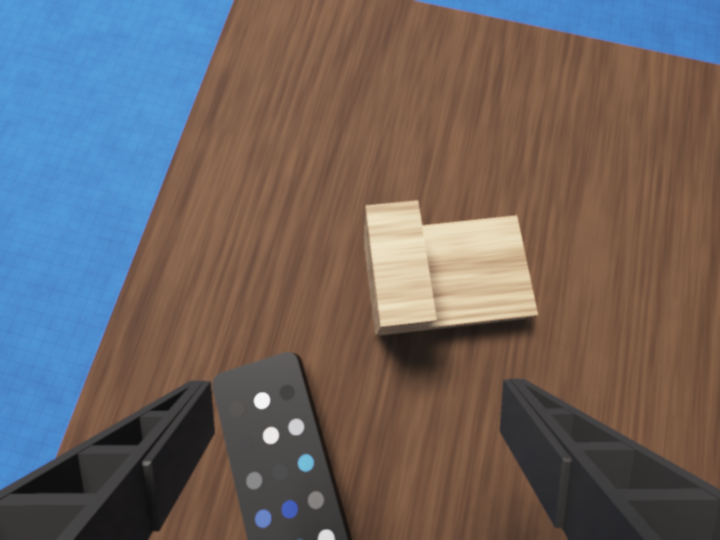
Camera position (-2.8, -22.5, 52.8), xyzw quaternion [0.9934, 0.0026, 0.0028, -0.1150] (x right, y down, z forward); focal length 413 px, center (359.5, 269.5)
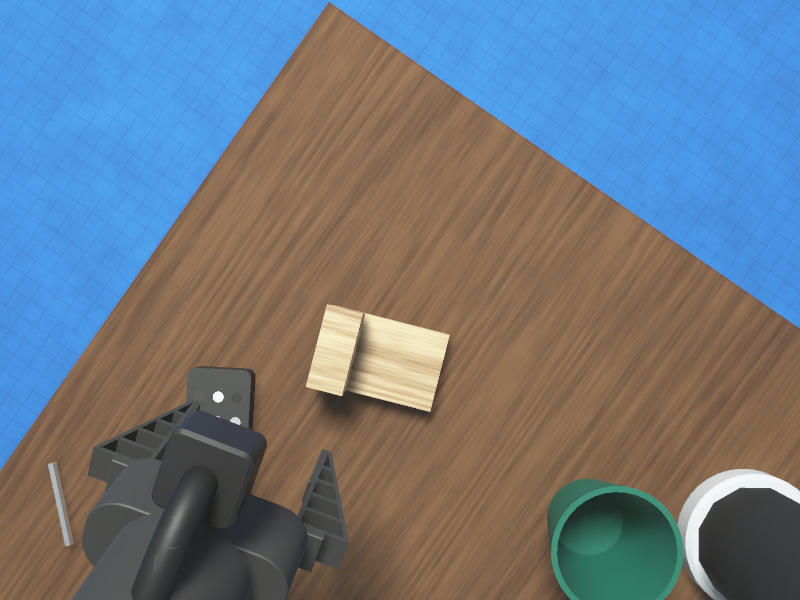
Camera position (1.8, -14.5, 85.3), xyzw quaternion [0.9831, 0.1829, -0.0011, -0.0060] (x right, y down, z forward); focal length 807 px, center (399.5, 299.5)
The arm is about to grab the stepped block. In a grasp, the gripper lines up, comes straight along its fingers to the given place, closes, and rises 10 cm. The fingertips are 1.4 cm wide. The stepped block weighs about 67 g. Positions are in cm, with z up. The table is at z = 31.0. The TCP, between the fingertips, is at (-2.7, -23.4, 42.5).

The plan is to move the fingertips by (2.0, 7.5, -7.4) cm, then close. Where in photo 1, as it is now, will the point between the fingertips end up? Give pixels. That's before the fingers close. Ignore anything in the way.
(401, 218)

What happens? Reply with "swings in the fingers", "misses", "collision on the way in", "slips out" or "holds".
holds
